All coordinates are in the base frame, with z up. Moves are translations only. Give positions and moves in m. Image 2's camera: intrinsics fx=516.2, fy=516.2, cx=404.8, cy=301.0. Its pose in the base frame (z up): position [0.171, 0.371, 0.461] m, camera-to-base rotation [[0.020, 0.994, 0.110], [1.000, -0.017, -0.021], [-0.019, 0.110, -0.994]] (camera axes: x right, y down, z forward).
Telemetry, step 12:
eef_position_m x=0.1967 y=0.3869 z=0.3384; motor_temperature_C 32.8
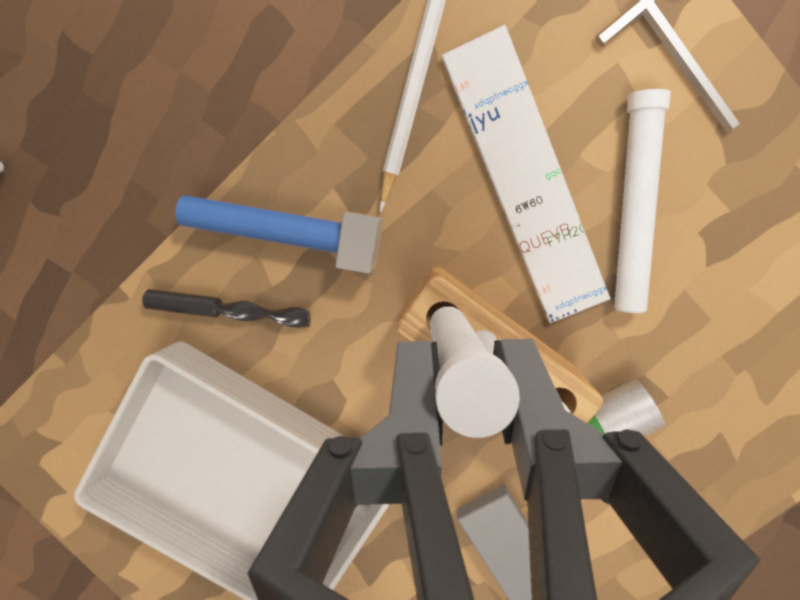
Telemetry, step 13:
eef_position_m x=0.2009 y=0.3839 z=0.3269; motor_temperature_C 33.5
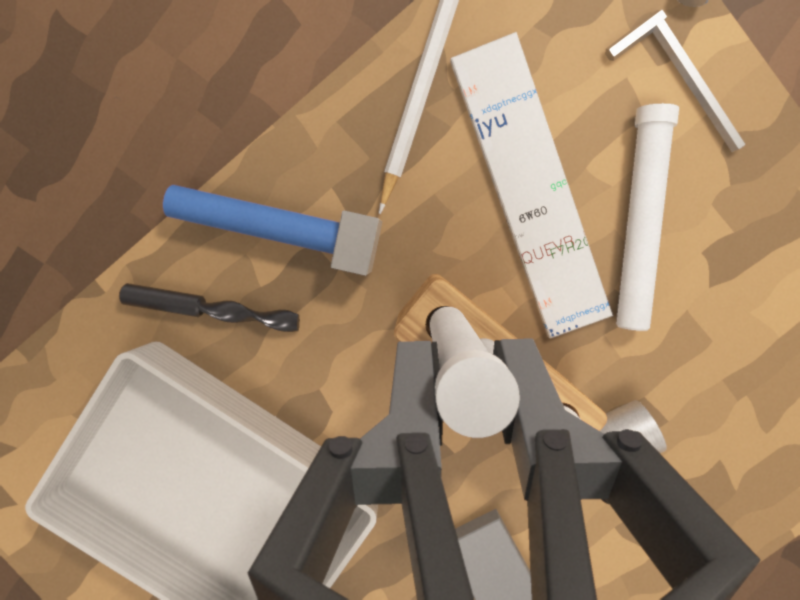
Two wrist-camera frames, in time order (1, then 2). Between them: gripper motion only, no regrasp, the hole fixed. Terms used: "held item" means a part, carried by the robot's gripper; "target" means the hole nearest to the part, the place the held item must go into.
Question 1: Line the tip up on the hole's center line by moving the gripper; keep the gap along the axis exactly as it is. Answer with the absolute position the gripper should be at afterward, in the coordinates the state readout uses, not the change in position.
x=0.2010 y=0.3823 z=0.3269

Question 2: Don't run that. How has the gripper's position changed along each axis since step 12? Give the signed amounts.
x=0.0042 y=-0.0030 z=-0.0115
